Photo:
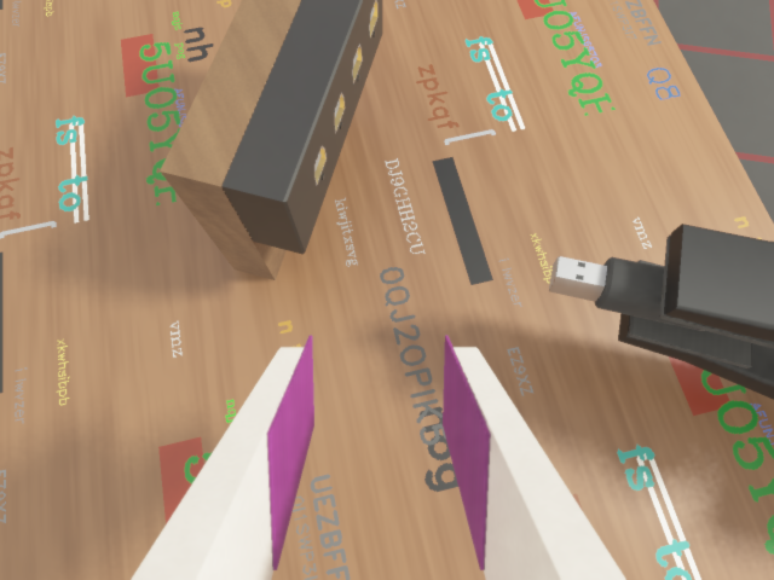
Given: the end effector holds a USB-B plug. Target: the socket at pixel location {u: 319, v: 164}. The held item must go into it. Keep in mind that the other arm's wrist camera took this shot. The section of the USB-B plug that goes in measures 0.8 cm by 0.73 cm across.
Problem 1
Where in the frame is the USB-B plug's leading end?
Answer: [553, 272]
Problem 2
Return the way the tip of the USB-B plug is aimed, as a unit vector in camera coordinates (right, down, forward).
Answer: [-0.96, -0.22, 0.17]
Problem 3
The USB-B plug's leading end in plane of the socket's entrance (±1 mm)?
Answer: no
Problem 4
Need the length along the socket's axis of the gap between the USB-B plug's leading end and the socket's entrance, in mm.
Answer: 67.7
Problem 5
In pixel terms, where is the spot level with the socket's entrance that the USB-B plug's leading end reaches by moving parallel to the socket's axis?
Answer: [301, 208]
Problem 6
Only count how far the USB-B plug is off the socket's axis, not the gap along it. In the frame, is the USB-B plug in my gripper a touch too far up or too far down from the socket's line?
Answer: down
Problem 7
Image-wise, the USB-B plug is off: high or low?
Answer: Low
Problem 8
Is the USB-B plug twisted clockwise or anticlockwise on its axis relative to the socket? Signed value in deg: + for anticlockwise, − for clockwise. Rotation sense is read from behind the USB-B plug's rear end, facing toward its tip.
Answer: -3
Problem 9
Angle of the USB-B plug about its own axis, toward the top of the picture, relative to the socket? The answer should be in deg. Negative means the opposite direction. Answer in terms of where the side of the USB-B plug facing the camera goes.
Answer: 3
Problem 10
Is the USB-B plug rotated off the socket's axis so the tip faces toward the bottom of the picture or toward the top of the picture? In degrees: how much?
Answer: 3° down
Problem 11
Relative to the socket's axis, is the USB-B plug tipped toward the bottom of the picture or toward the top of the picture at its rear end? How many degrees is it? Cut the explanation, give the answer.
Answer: 3° up
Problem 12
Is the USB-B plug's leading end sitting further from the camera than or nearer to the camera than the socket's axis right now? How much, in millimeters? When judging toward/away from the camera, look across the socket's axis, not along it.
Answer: 8.2 mm nearer
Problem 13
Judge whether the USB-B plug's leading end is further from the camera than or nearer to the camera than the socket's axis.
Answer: nearer
